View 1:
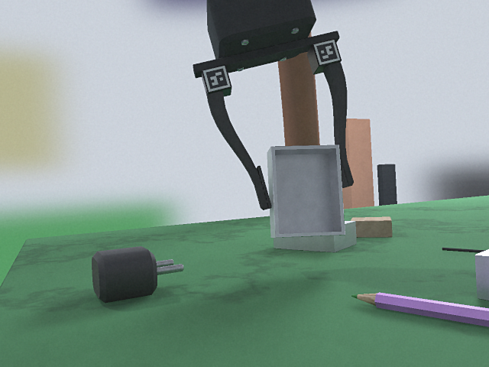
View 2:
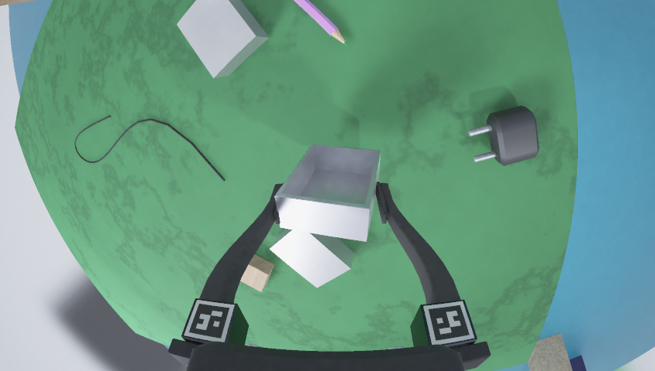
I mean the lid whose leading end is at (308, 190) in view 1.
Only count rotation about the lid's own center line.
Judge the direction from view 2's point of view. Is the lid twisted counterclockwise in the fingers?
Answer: No
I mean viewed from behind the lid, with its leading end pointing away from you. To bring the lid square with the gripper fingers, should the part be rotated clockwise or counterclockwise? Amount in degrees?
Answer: Clockwise, 13.4°
